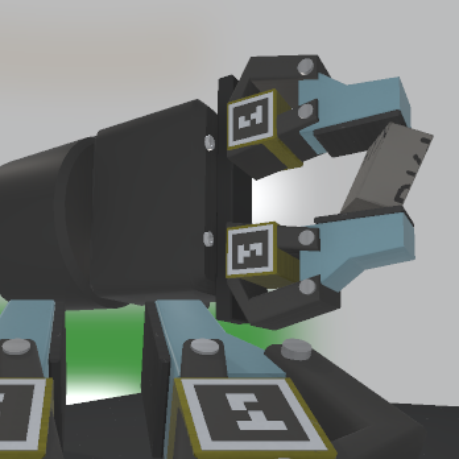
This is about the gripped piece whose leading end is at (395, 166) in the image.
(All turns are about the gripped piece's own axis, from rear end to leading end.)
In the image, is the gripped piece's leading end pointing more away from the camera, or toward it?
Toward
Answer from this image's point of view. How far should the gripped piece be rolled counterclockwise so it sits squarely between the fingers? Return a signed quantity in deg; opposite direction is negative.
+22.7
